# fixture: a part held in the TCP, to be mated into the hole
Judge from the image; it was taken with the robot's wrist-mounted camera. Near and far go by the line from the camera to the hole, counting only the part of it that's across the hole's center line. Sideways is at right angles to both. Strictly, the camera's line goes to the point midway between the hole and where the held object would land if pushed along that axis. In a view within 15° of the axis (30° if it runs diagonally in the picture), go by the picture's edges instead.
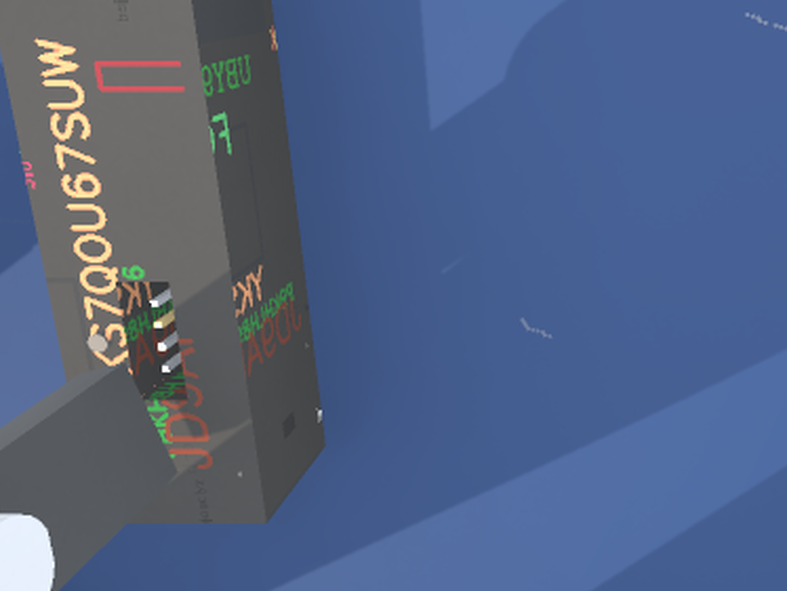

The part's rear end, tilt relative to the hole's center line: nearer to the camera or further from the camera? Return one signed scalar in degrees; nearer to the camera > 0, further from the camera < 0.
0

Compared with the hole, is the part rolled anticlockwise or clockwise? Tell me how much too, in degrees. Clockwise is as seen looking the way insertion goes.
anticlockwise, 16°

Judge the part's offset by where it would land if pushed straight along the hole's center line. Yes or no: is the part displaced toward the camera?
No

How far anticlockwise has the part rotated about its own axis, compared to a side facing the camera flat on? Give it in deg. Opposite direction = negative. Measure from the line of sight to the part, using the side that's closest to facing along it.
-23

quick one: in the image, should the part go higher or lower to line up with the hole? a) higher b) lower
a

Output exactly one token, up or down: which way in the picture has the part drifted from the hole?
down

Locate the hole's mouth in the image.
(152,341)

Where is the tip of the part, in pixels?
(131,422)

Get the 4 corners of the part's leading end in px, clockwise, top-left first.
(81,372), (126,360), (179,471), (135,482)

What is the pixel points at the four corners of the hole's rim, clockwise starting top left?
(115,281), (168,281), (188,400), (136,400)

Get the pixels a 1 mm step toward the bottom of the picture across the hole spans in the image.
9.9

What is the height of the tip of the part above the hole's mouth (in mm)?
4.3 mm

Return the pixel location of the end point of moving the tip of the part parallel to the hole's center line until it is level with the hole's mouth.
(153,404)

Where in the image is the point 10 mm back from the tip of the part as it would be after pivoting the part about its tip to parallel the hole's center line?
(70,473)

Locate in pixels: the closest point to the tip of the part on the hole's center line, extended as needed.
(129,358)
